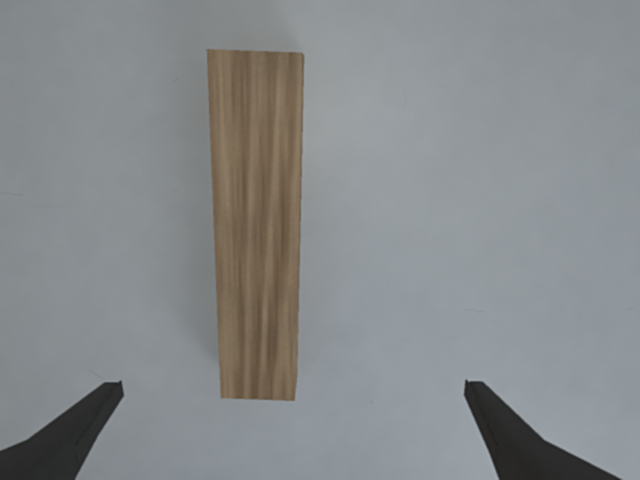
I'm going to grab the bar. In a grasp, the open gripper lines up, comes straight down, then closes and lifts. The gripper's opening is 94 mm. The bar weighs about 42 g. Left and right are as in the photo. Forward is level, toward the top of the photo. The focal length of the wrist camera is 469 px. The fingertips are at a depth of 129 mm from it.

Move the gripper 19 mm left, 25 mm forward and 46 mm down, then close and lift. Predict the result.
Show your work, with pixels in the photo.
Open fingertips: (115, 248) and (381, 246)
Their height above the table: 26 mm
Way in: clear.
Between the pads: nothing. They close 10 mm short of it.
Answer: The fingers miss it, and close on air.

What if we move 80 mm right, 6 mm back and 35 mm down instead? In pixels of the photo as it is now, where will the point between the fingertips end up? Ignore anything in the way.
(529, 342)

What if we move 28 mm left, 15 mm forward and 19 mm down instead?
(205, 305)

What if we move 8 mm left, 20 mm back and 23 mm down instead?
(275, 396)

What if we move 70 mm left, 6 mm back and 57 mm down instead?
(126, 310)

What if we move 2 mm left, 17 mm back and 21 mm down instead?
(290, 392)

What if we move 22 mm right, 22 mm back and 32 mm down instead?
(362, 384)

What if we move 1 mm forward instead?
(292, 385)
